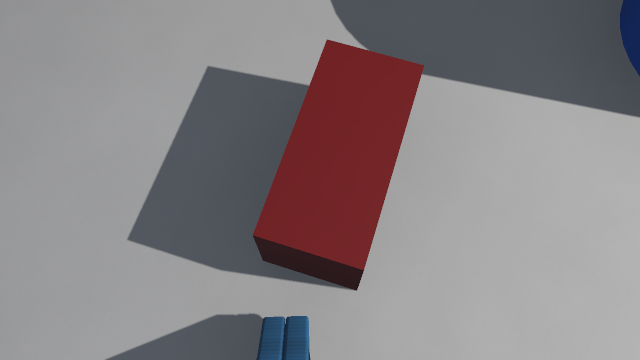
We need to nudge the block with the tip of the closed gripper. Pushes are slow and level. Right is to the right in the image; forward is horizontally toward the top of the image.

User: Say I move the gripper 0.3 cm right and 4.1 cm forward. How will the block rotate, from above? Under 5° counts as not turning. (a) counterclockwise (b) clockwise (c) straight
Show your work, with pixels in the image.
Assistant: The push goes from [286, 339] to [296, 218].
In the image, it goes mostly up.
The center of mass is at [341, 165]. Projected to the push's height, it's at [340, 175].
The push's line passes left of the center of mass.
Pushing up, left of the center of mass, turns it clockwise.
Answer: b

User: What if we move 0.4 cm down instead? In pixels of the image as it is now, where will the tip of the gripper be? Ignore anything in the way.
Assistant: [288, 341]
